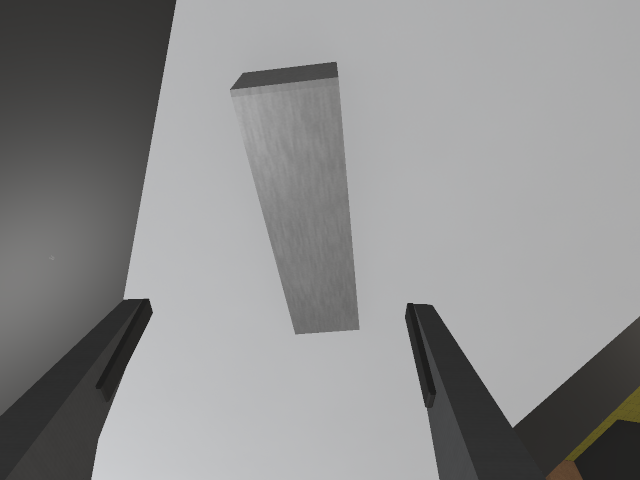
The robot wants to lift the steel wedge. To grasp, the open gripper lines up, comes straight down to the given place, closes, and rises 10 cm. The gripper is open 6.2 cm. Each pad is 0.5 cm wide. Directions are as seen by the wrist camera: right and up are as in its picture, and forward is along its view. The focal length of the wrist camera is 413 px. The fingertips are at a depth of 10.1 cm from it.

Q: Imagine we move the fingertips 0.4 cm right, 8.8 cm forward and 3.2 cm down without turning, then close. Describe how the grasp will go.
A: The fingers miss it, and close on air.

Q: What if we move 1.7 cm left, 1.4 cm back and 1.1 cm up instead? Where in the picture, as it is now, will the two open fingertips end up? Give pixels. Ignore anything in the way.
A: (41, 261) and (336, 266)

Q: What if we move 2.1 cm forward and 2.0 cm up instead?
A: (181, 226) and (390, 230)
